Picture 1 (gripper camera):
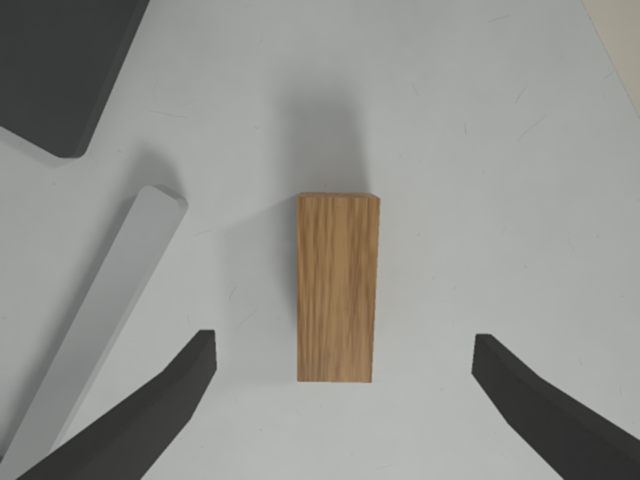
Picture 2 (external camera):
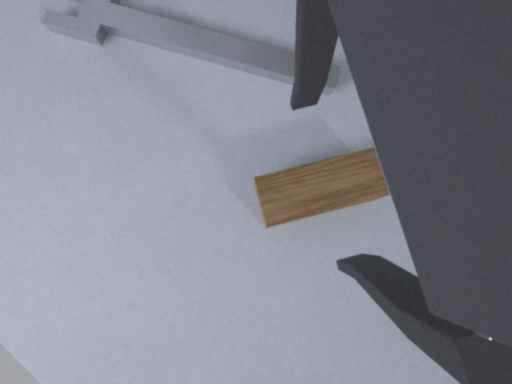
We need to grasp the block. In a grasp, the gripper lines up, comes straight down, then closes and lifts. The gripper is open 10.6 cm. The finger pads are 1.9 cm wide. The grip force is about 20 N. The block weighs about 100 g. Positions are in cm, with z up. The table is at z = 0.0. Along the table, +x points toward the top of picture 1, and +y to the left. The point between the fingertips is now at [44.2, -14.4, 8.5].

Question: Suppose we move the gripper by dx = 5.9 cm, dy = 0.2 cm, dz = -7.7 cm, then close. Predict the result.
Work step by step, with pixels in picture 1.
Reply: Open fingertips: [245, 192] and [424, 195]
Their height above the table: 0.8 cm
Way in: clear.
The fingers overlap it by 3.0 cm from their tips.
Width at the pads: 4.2 cm
Once gripped, the pads press on it head-on.
Weight: about 100 g
Center of mass: [335, 283], 5.0 cm horizontally from the middle of where it's gripped
The pads can hold that.
Answer: It's held firmly, and lifts cleanly.

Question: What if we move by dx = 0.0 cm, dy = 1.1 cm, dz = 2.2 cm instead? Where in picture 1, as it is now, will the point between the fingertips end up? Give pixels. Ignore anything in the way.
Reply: [315, 383]

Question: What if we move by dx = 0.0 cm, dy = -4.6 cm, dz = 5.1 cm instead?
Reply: [527, 452]
